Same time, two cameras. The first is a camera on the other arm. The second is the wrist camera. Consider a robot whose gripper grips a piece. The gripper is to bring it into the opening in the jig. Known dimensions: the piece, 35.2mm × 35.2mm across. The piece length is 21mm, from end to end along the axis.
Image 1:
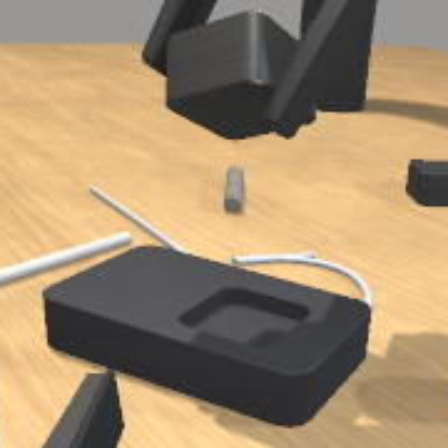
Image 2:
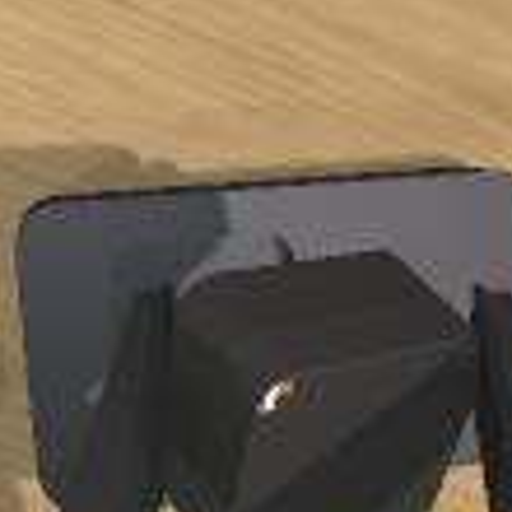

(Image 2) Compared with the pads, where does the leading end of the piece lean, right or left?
left
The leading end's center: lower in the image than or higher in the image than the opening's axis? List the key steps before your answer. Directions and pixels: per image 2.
Leading end at (274, 366), opening at (207, 331)
Gap along the axis ≈ 71.8 mm
Pushed straight in, it lands at (201, 291)
Its miss has a component of 40.4 px up in the image
Scale that way ≈ 4.97 px/mm
Offset = 40.4 / 4.97 = 8.1 mm
Answer: higher
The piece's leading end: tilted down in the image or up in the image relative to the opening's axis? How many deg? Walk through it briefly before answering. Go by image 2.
Leading end at (274, 366)
20 mm back along its center line: (353, 460)
If it were straight, that would be at (307, 400)
The difference has a component of 71.1 px down in the image
At about 7.79 px/mm, that's 71.1 / 7.79 = 9.1 mm
Its rear end leans asin(9.1 / 20) = 27° that way, so its leading end points up in the image
Answer: up, 27 degrees
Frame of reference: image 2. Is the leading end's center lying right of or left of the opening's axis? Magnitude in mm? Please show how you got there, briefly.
Leading end at (274, 366), opening at (207, 331)
Gap along the axis ≈ 71.8 mm
Pushed straight in, it lands at (201, 291)
Its miss has a component of 5.7 px left
Scale that way ≈ 4.99 px/mm
Offset = 5.7 / 4.99 = 1.1 mm
Answer: left, 1.1 mm
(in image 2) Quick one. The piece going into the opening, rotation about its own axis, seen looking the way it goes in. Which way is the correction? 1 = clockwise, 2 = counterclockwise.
2
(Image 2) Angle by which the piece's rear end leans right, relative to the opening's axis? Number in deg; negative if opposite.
20
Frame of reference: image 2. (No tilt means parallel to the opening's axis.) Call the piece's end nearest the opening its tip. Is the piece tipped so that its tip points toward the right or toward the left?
Its tip points toward the left.
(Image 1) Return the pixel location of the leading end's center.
(242, 113)
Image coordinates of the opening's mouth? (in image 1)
(246, 314)
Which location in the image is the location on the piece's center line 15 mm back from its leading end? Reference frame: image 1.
(242, 67)
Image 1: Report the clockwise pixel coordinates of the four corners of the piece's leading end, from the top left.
(157, 104), (257, 77), (321, 122), (230, 142)
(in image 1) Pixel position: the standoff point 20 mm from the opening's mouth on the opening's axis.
(248, 262)
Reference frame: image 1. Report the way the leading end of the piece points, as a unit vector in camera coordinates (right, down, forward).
[0.02, 0.99, -0.16]
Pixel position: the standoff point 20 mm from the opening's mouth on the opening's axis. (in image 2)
(223, 351)
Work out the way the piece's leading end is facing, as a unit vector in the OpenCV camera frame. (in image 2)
[-0.54, -0.49, 0.69]
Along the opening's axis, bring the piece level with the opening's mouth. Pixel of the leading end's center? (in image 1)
(235, 324)
